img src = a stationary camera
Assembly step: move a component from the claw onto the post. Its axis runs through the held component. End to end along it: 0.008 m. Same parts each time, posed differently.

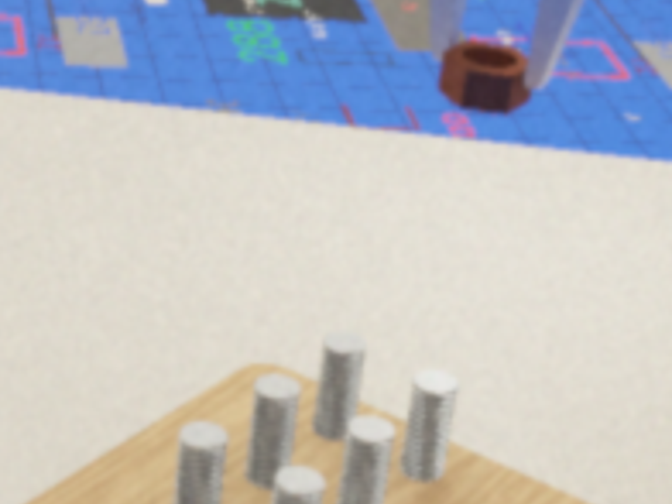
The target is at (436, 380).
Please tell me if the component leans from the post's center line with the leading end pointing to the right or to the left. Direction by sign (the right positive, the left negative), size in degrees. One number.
0
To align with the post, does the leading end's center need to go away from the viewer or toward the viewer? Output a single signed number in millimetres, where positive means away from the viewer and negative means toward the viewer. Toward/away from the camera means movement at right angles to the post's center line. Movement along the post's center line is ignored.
0

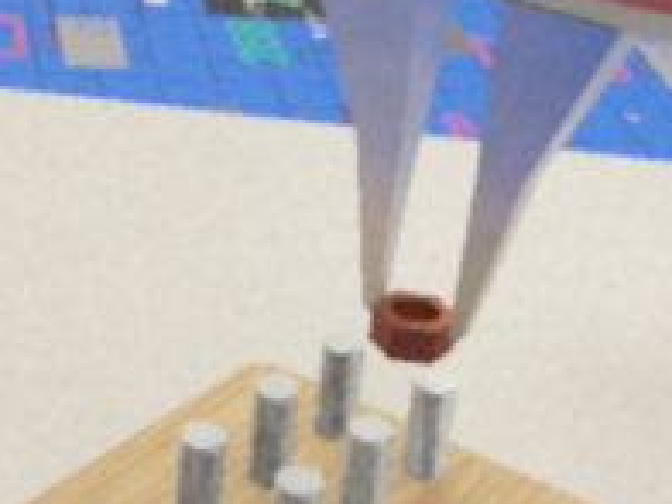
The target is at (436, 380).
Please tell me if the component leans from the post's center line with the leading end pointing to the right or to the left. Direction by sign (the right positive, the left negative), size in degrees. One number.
0
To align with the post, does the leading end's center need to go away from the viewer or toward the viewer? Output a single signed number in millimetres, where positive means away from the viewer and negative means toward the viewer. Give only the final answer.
0

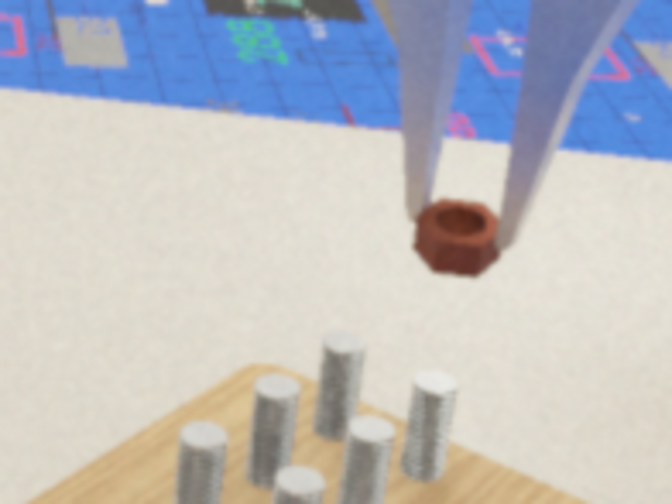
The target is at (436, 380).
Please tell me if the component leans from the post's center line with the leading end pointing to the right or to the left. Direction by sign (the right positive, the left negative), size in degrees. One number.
1
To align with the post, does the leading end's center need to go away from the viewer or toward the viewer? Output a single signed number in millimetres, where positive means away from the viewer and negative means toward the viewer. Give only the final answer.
-2

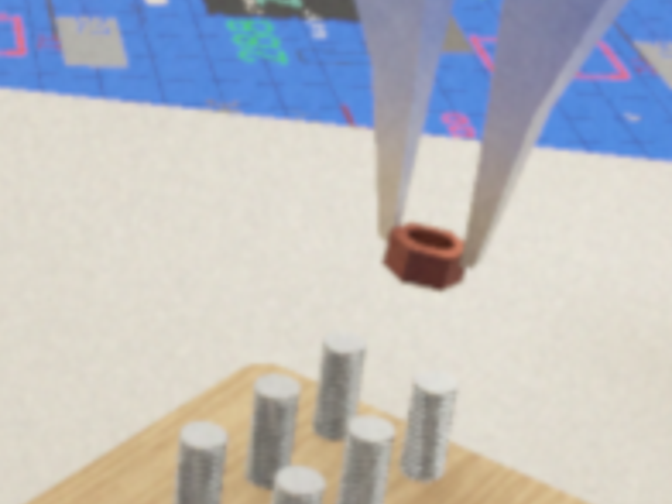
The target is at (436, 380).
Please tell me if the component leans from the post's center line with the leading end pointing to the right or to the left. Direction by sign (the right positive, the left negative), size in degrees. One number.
-5
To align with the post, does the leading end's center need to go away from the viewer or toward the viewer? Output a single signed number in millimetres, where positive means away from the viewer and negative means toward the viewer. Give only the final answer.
-21

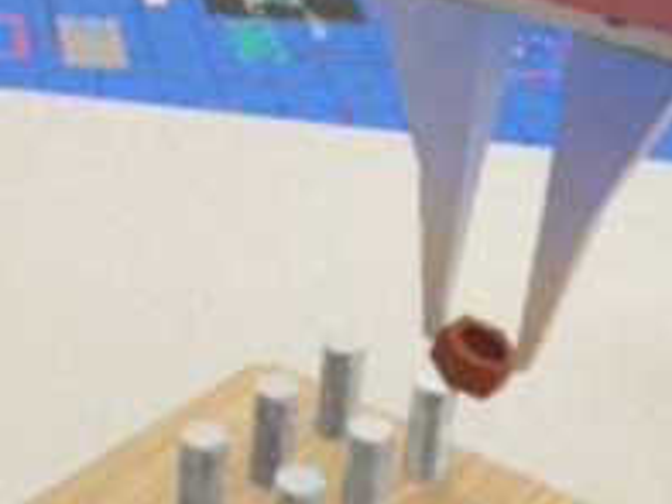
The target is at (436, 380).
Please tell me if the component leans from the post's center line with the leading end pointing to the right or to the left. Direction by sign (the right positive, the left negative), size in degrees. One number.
-19
